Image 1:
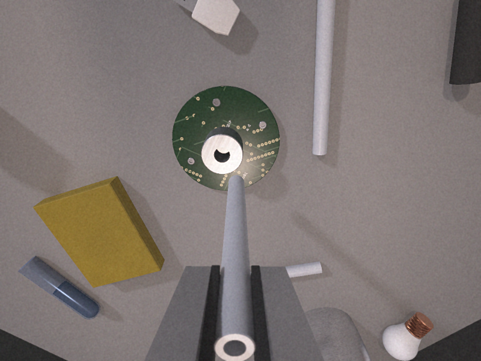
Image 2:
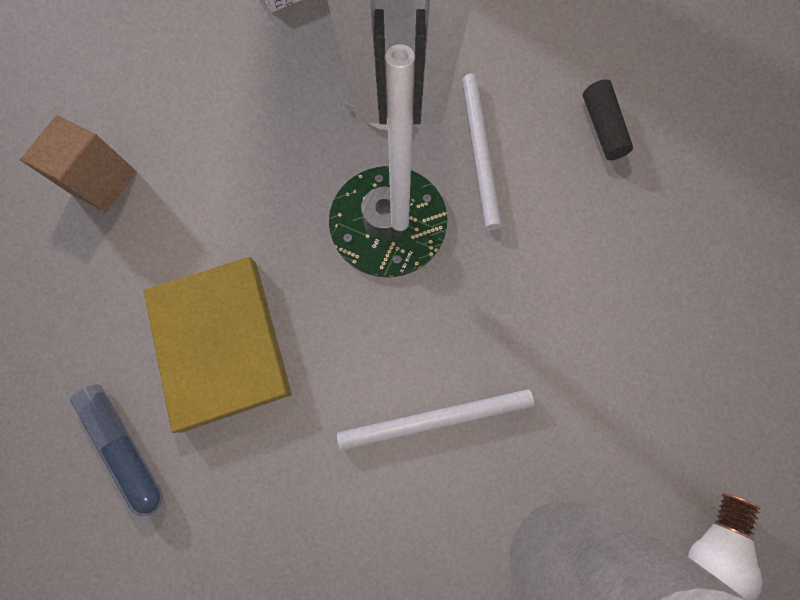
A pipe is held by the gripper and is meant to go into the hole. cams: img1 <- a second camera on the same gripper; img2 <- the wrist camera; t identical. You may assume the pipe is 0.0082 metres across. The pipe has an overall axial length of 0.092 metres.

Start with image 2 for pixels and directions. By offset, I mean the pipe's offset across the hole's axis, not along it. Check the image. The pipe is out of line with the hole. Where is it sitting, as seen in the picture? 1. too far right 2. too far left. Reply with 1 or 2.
1

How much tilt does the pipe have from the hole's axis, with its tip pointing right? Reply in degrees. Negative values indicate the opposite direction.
-1.0

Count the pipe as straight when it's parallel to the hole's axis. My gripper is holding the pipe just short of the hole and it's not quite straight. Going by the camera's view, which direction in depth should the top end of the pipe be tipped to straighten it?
Toward the camera

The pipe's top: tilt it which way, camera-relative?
Toward the camera.

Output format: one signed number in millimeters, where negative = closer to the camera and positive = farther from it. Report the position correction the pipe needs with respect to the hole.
12.6

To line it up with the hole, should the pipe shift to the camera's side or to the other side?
the other side
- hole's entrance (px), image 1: (222,155)
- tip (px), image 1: (236,182)
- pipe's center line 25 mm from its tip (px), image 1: (236,203)
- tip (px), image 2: (399,222)
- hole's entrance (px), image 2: (384,206)
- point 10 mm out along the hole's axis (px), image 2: (383,196)
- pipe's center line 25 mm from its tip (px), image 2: (399,193)
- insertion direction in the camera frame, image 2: [0.01, 0.25, 0.97]
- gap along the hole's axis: 7.8 mm
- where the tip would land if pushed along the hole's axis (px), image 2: (400,229)
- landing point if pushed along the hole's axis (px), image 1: (236,176)

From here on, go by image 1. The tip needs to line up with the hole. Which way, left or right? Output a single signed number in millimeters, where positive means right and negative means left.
-9.0

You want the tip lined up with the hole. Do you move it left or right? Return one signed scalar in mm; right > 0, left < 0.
-9.0
